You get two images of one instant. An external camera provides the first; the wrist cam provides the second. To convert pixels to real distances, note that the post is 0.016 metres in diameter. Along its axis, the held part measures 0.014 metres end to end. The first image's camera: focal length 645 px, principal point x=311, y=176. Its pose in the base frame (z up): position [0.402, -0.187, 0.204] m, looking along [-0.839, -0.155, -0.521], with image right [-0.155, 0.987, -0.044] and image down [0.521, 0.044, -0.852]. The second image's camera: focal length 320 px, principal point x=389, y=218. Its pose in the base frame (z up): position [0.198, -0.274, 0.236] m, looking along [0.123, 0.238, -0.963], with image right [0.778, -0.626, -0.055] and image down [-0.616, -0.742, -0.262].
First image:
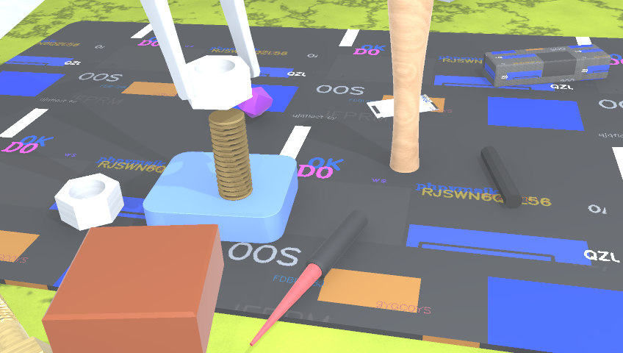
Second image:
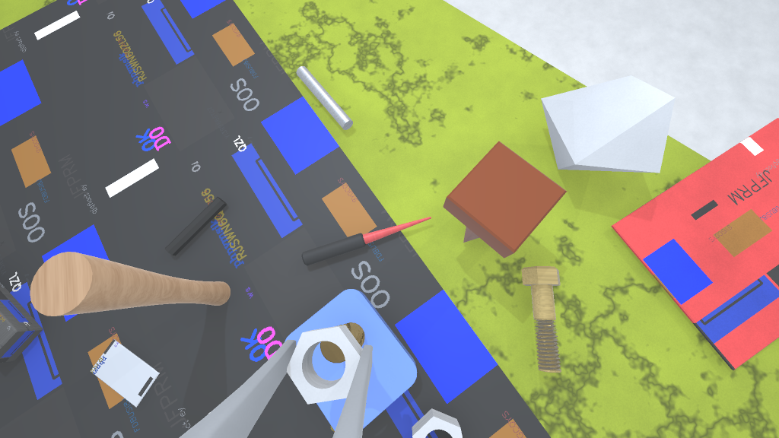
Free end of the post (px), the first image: x=226, y=115
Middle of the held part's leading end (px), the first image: x=218, y=96
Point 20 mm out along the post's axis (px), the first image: x=220, y=71
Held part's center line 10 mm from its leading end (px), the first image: x=215, y=74
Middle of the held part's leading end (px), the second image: x=331, y=358
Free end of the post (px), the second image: x=336, y=344
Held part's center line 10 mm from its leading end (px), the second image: x=326, y=362
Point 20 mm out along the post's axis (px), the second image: x=325, y=350
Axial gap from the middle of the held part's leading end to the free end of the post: 7.0 mm
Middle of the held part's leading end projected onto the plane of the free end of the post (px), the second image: x=335, y=356
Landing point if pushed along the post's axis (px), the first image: x=220, y=111

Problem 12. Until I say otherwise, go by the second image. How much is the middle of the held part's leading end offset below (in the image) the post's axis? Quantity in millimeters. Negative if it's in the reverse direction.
4.8

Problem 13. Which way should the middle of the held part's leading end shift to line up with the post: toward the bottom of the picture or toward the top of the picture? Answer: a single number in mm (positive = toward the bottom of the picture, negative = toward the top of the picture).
-4.8
